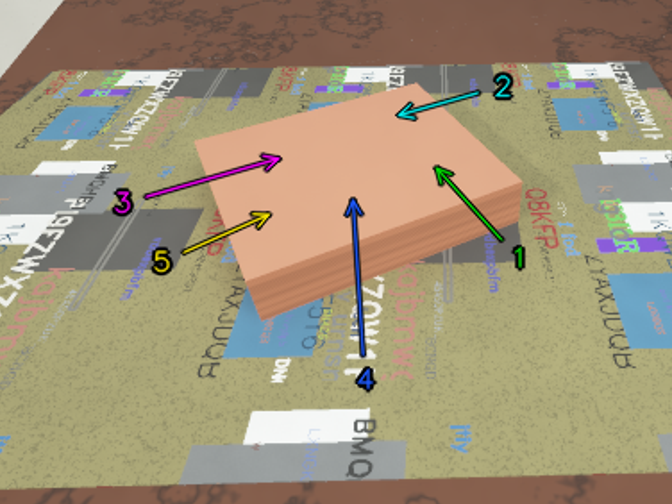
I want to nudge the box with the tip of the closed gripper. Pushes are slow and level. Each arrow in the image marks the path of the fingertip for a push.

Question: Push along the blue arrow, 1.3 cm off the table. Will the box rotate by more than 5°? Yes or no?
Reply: No
